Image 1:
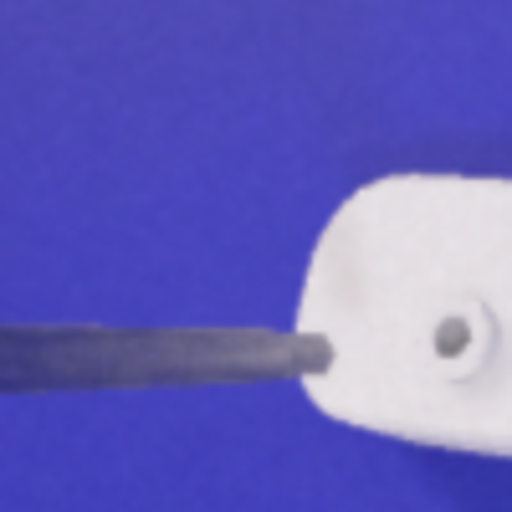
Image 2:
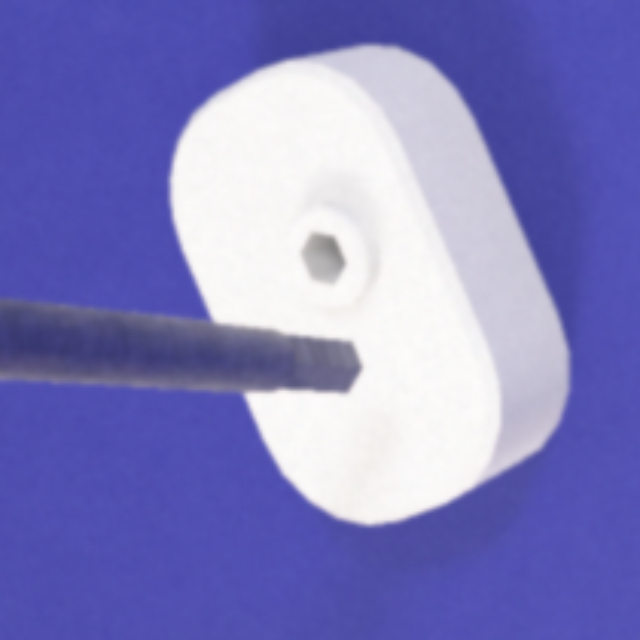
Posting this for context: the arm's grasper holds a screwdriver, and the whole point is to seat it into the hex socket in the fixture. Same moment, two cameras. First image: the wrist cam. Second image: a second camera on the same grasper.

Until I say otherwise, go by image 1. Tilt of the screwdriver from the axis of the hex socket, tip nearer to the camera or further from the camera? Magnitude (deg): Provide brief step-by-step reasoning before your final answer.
Tip at (315, 354)
30 mm back along its center line: (148, 357)
If it were straight, that would be at (87, 275)
The difference has a component of 72.1 px nearer to the camera
At about 8.26 px/mm, that's 72.1 / 8.26 = 8.7 mm
Its back end leans asin(8.7 / 30) = 17° that way, so its tip points further from the camera
Answer: 17° further

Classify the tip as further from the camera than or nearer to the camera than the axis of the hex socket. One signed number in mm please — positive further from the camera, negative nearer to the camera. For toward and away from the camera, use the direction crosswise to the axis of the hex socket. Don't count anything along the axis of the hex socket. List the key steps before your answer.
Image 1: tip at (315, 354), hex socket at (451, 336)
Image 2: tip at (339, 366), hex socket at (323, 258)
Let g be the gap along the axis, d the offset away from image 1's camera, and s the offset downward in image 1
s ≈ 6.8 mm
In image 1 it looks 12.0 mm out along the axis: 0.62 g + 0.78 d - 0.02 s = 12.0
In image 2 it looks 8.9 mm across the axis (down is positive): 1.0 d + 0.1 s = 8.9
Solving: g = 9.2 mm, d = 8.2 mm
Answer: 8.2

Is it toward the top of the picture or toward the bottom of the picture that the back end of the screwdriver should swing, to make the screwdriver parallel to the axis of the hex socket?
Up
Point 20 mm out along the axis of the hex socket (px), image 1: (328, 286)
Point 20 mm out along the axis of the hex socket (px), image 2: (162, 313)
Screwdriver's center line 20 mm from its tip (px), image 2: (188, 354)
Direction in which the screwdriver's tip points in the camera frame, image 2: [0.39, 0.12, 0.91]
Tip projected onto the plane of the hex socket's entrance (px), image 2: (406, 338)
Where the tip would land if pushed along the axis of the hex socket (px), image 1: (371, 373)

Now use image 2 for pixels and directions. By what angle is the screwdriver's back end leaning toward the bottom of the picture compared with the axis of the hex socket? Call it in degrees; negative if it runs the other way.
-15

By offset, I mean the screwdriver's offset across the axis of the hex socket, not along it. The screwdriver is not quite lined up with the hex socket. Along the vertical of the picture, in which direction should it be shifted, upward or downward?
Upward
